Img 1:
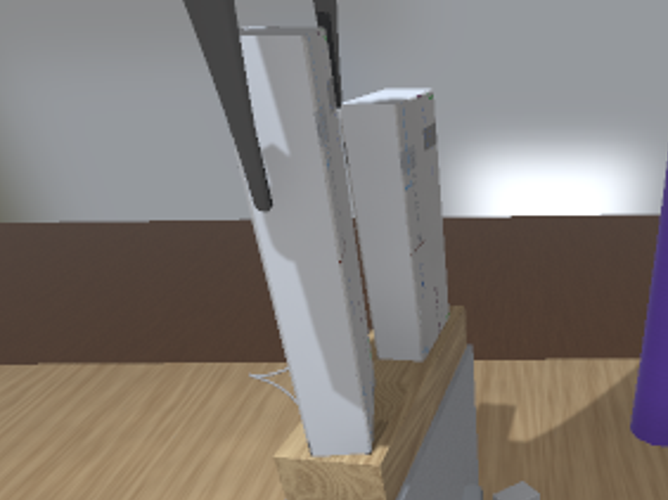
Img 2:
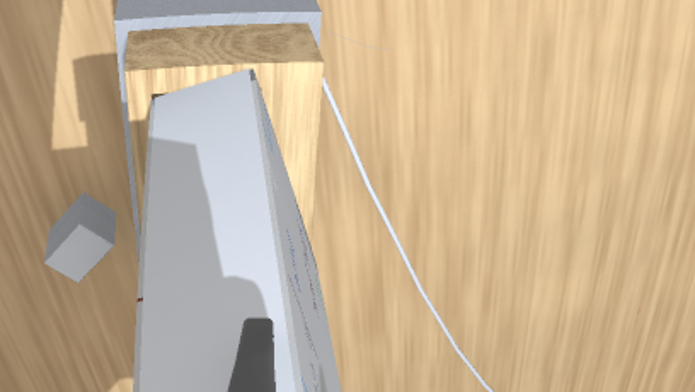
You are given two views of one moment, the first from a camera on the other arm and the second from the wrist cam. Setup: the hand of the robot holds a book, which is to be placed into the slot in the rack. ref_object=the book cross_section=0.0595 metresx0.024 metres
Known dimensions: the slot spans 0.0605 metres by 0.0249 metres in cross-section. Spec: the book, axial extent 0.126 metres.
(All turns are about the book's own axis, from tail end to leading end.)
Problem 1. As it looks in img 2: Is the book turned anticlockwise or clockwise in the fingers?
anticlockwise
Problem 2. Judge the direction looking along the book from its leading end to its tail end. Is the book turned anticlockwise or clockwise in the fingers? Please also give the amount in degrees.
clockwise, 16°
